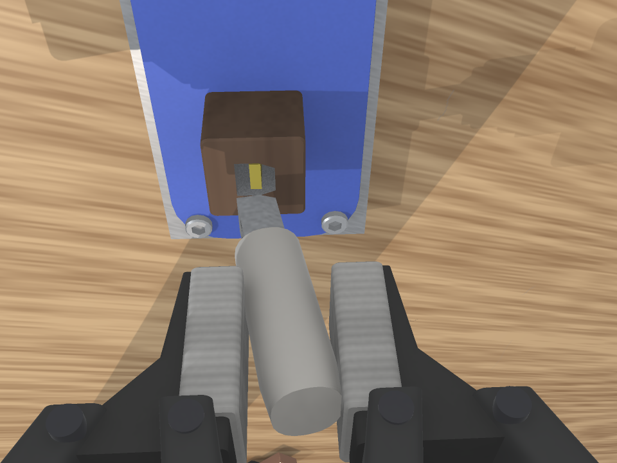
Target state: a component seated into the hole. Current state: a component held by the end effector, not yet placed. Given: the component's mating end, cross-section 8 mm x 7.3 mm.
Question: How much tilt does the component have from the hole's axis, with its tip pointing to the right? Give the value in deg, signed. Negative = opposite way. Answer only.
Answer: -9
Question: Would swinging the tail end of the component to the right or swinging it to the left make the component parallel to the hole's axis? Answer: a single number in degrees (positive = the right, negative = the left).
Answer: -9
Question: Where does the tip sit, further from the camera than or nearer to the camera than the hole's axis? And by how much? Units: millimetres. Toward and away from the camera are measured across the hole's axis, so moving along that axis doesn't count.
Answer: further, 3 mm
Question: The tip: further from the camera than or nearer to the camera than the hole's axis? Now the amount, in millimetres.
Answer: further, 3 mm
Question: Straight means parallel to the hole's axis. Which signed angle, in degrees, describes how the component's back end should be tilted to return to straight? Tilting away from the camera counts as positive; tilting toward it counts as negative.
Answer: +8°
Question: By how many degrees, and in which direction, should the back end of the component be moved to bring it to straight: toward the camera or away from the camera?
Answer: 8°, away from the camera
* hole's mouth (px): (255, 179)
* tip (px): (257, 211)
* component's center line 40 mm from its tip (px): (298, 378)
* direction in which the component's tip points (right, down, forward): [-0.21, -0.63, 0.75]
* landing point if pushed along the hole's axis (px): (257, 189)
